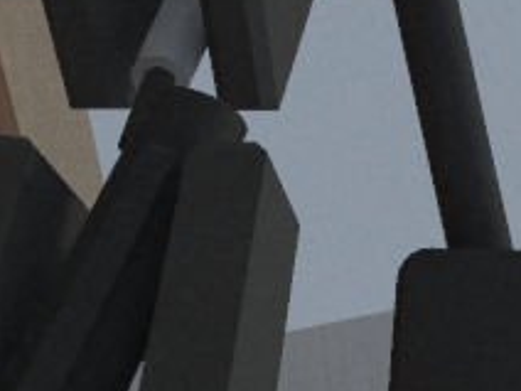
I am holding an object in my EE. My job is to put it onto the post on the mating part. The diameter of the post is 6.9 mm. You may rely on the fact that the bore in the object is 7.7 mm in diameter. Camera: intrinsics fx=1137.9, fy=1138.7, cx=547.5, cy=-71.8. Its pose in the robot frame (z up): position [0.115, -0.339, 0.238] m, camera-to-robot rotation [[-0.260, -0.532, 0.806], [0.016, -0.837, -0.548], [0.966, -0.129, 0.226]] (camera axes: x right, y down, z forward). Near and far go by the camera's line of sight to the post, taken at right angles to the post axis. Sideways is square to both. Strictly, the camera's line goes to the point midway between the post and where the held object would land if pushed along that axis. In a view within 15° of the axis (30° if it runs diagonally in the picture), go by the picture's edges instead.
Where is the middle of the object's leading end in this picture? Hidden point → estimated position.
(201, 110)
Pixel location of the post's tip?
(128, 146)
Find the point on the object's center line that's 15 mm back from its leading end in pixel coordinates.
(127, 259)
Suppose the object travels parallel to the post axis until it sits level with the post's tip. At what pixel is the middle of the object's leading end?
(207, 96)
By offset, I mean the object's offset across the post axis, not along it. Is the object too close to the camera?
Yes.
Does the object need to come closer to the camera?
No.
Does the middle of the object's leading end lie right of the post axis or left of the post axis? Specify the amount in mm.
5.0 mm right
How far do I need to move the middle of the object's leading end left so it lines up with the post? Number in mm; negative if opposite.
5.0
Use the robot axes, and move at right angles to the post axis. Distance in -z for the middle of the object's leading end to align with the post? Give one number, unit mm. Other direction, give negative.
8.5
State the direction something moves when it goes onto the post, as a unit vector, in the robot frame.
[0.96, -0.04, 0.26]
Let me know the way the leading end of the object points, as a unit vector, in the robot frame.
[0.81, 0.34, 0.48]
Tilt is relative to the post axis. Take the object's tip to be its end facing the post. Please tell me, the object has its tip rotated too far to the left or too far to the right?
Too far to the right.
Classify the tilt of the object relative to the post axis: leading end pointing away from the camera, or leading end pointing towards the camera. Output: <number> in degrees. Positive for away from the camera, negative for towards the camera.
-26
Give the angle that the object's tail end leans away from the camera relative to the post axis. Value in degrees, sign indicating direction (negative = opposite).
26
